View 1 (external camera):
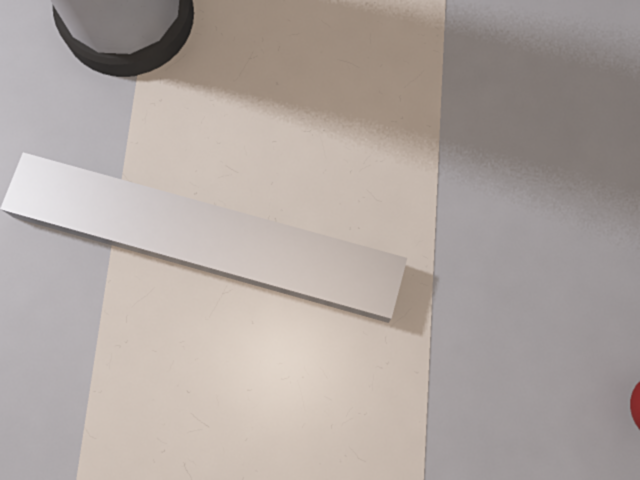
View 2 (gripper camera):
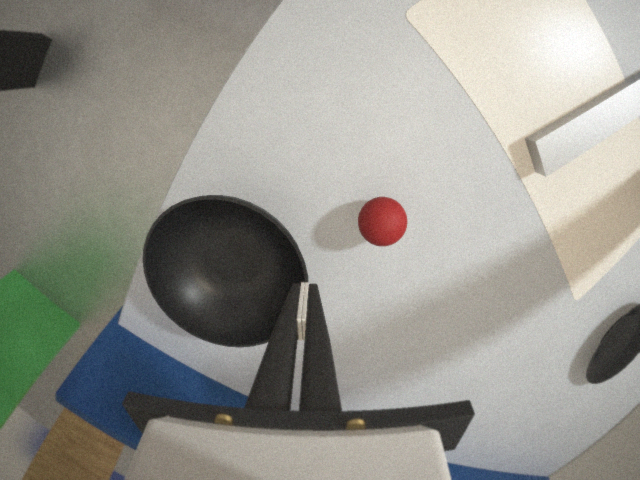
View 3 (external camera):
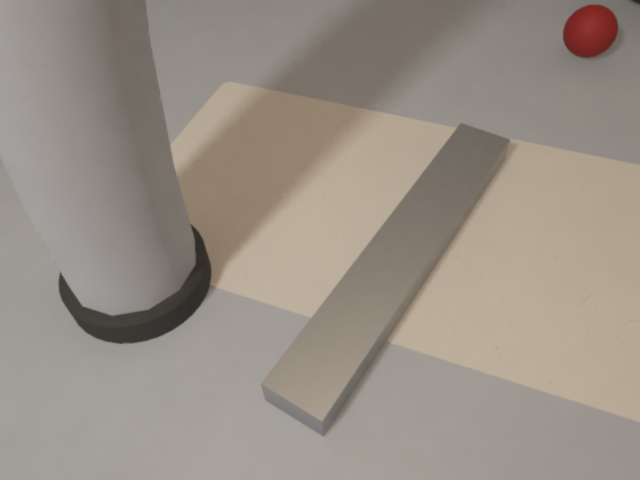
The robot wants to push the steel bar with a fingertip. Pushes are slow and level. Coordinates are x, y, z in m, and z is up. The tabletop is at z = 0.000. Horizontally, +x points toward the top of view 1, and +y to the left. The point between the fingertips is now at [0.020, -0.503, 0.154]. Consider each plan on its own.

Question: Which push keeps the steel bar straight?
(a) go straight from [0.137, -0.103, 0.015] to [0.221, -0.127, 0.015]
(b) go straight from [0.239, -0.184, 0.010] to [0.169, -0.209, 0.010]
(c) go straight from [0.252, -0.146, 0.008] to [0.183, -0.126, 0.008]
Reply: (b)

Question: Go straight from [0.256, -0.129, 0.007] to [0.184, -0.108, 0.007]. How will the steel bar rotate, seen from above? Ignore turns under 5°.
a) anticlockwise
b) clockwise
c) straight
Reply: a

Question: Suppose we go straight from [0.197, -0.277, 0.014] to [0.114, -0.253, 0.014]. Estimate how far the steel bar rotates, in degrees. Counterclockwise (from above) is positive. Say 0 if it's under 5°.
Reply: -29

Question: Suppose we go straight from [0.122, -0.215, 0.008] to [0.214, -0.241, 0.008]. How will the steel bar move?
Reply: It slides, and turns counterclockwise by about 30° (seen from above).

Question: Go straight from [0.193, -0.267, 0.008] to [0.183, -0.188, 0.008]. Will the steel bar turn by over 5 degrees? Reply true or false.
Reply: false

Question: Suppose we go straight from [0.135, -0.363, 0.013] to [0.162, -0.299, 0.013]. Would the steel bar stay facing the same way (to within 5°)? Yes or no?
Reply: Yes

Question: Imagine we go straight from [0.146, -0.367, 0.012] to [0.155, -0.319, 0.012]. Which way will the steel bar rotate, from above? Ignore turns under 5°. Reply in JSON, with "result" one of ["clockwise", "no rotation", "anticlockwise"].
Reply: {"result": "no rotation"}
